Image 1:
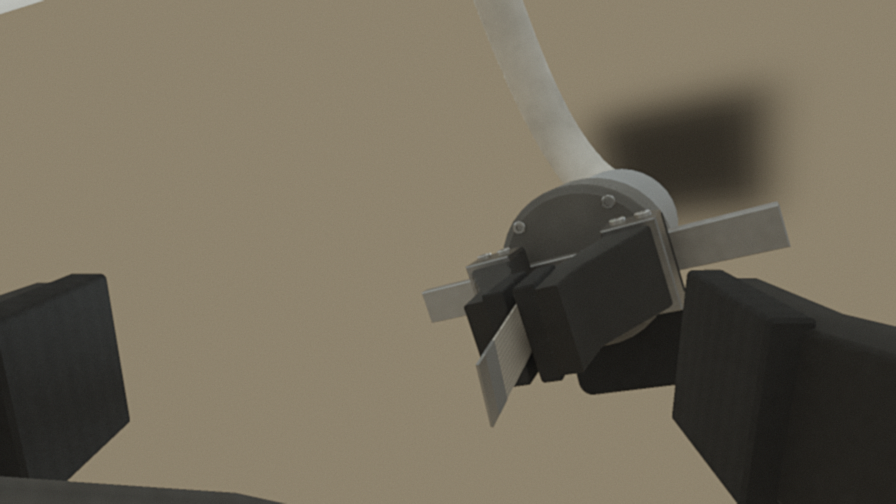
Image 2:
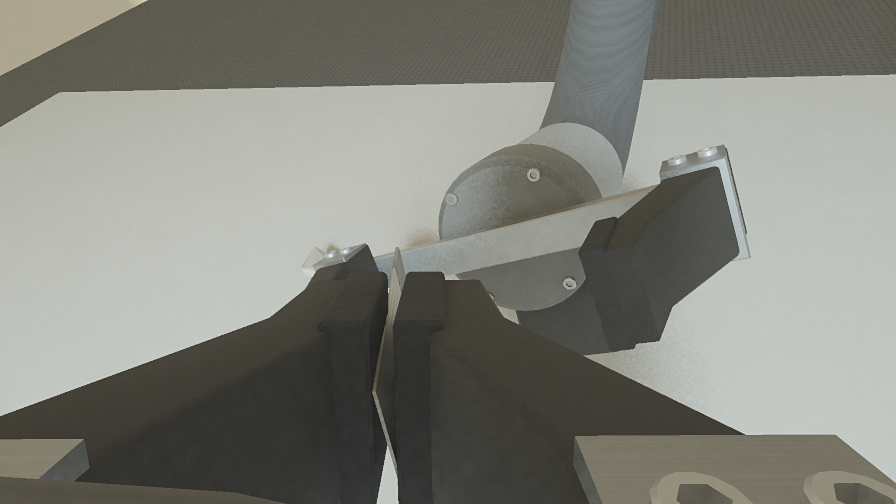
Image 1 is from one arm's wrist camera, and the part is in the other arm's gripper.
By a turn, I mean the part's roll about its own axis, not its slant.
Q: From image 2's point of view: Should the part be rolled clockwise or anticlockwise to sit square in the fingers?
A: Clockwise
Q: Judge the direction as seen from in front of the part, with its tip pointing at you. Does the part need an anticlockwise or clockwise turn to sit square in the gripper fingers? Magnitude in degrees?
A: Anticlockwise, 10.1 deg
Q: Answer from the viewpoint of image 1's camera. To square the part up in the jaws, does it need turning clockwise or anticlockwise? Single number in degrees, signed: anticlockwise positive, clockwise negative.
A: 10.1
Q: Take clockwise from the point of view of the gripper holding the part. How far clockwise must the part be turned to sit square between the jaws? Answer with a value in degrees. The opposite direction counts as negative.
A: 10.1
